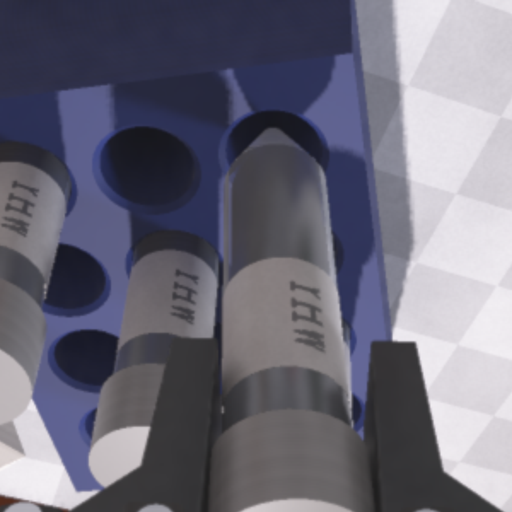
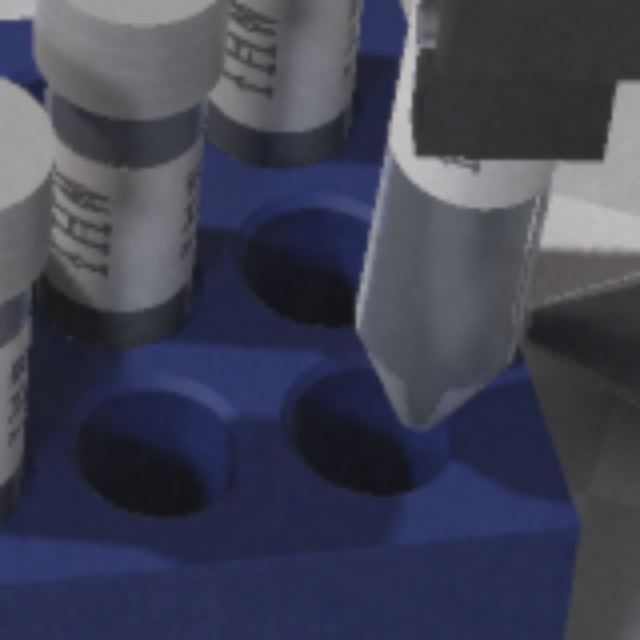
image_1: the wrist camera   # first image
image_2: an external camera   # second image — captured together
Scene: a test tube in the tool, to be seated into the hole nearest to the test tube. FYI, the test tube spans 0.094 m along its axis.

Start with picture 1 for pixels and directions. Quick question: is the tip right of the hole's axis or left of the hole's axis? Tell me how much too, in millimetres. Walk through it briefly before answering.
Tip at [272, 138], hole at [273, 156]
Gap along the axis ≈ 1.3 mm
Pushed straight in, it lands at [272, 134]
Its miss has a component of 2.1 px left
Scale that way ≈ 5.44 px/mm
Offset = 2.1 / 5.44 = 0.4 mm
So: 0.4 mm left
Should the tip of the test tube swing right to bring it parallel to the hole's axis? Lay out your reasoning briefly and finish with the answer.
Tip at [272, 138]
50 mm back along its center line: [281, 319]
If it were straight, that would be at [263, 330]
The difference has a component of 17.2 px right
At about 6.65 px/mm, that's 17.2 / 6.65 = 2.6 mm
Its back end leans asin(2.6 / 50) = 3° that way, so its tip points left
So: yes
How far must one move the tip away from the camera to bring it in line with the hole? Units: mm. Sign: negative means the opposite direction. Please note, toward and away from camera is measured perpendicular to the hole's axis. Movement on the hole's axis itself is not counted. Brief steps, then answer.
Picture 1: tip at [272, 138], hole at [273, 156]
Picture 2: tip at [418, 415], hole at [373, 423]
Let g be the gap along the axis, d the offset away from picture 1's camera, and s the offset to the right in picture 1
s ≈ -0.4 mm
In picture 1 it looks -3.1 mm out along the axis: 0.58 g + 0.82 d = -3.1
In picture 2 it looks 1.6 mm out along the axis: 0.65 g - 0.1 d - 0.75 s = 1.6
Solving: g = 1.3 mm, d = -4.7 mm
So: 4.7
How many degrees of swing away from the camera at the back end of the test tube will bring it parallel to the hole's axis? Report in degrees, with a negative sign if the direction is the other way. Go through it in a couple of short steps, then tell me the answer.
Tip at [272, 138]
50 mm back along its center line: [281, 319]
If it were straight, that would be at [263, 330]
The difference has a component of 10.6 px towards the camera
At about 4.82 px/mm, that's 10.6 / 4.82 = 2.2 mm
Its back end leans asin(2.2 / 50) = 3° that way, so its tip points away from the camera
So: 3
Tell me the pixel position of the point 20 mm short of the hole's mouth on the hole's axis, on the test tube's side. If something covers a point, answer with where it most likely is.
[270, 224]
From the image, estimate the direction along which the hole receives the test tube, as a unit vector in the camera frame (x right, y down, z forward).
[0.02, -0.74, 0.67]
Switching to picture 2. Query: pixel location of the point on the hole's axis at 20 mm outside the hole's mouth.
[387, 301]
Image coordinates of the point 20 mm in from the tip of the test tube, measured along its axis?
[441, 301]
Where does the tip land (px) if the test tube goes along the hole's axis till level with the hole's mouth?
[417, 423]
